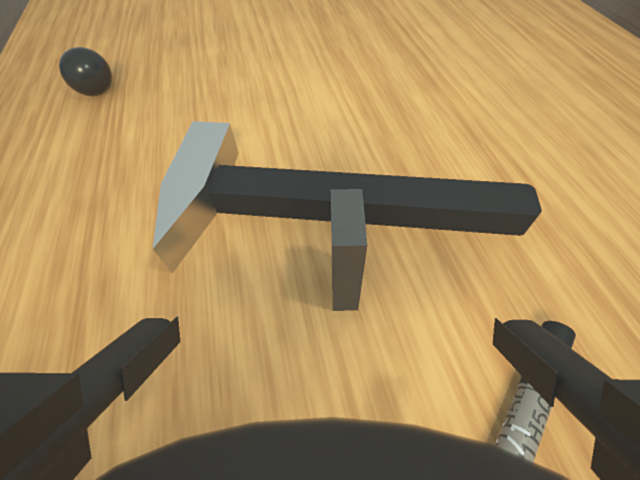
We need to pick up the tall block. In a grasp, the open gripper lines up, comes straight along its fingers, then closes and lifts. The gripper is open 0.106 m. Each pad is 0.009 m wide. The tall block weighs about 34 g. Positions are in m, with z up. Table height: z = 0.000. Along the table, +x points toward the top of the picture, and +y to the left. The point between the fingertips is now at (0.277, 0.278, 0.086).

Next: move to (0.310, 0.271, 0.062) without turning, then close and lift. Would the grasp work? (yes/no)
no

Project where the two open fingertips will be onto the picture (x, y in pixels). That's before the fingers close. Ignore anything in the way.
(231, 278) and (468, 278)

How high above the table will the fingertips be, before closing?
0.062 m

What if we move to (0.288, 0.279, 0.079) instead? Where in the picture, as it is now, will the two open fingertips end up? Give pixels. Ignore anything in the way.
(190, 307) and (474, 308)

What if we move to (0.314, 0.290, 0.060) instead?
(191, 273) and (421, 273)

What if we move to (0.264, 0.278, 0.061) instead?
(196, 384) and (477, 388)

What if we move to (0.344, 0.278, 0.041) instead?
(236, 241) and (427, 241)
